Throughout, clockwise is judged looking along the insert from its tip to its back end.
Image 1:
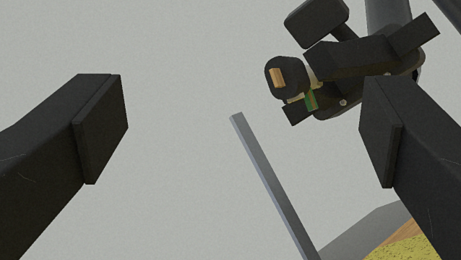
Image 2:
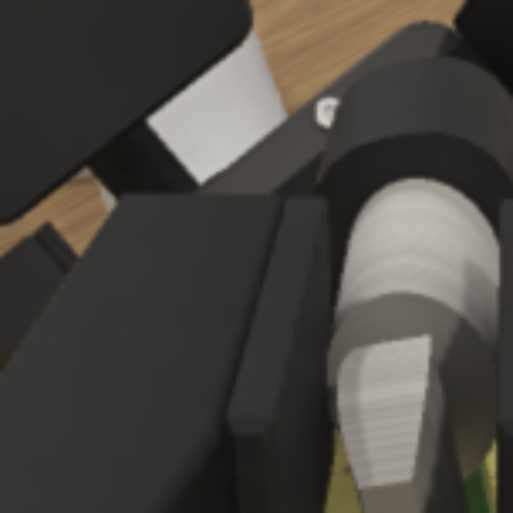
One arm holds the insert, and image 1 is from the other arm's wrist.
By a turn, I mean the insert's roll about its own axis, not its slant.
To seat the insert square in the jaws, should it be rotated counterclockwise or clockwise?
counterclockwise
